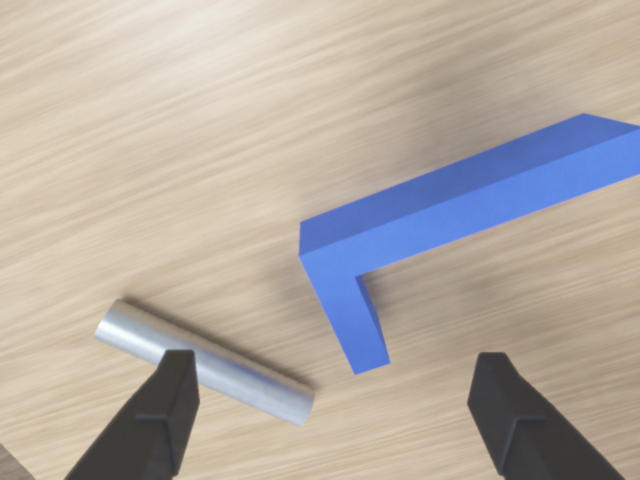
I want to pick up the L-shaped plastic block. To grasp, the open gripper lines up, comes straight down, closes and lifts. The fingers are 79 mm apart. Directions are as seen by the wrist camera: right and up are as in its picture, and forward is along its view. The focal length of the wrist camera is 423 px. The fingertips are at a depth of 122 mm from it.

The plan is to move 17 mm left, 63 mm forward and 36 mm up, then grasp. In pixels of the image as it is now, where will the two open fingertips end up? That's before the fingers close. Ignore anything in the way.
(200, 247) and (380, 250)

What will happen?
A finger hits the L-shaped plastic block on the way in.

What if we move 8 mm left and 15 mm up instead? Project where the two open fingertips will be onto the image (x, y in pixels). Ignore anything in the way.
(168, 325) and (443, 328)
